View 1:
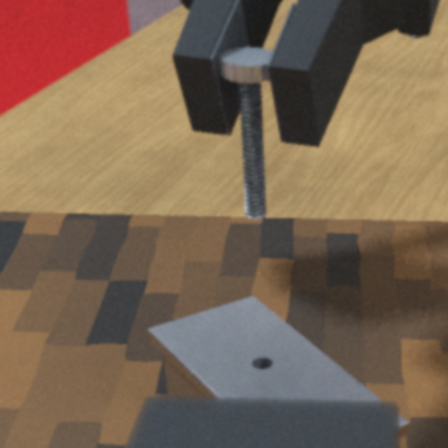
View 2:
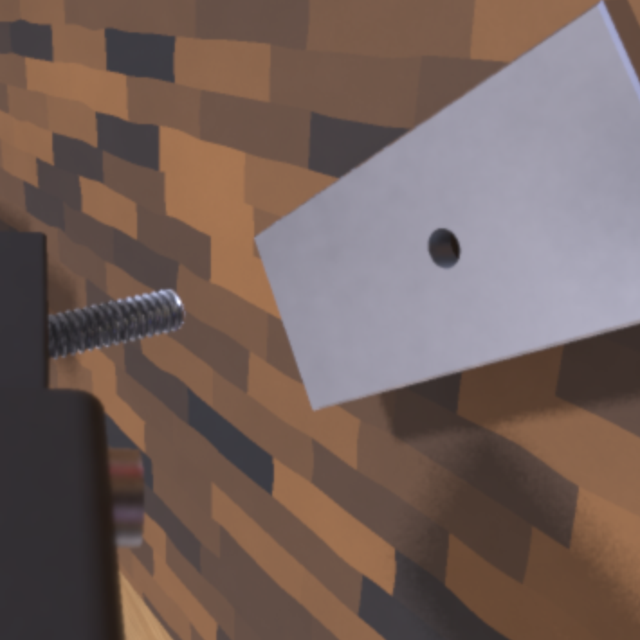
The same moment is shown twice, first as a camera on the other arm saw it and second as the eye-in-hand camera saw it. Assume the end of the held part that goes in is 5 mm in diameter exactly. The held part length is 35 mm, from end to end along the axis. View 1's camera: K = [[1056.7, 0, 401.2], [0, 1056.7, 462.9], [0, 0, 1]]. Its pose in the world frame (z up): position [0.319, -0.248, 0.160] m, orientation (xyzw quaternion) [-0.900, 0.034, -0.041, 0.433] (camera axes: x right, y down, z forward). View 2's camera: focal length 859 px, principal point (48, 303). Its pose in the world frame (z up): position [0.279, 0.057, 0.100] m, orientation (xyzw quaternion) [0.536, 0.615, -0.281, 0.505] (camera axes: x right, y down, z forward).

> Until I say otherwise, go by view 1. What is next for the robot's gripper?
It's lined up and straight, so guide it straight in.
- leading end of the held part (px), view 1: (255, 215)
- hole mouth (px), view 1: (262, 363)
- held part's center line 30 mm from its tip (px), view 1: (249, 81)
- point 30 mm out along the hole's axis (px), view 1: (257, 254)
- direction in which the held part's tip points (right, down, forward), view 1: [-0.04, 0.78, 0.62]
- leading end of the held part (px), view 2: (174, 309)
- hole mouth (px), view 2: (443, 248)
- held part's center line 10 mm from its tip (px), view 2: (95, 327)
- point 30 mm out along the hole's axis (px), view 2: (247, 292)
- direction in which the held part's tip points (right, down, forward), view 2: [0.92, -0.20, 0.33]
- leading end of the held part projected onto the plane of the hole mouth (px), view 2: (443, 248)
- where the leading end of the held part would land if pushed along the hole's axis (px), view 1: (262, 363)
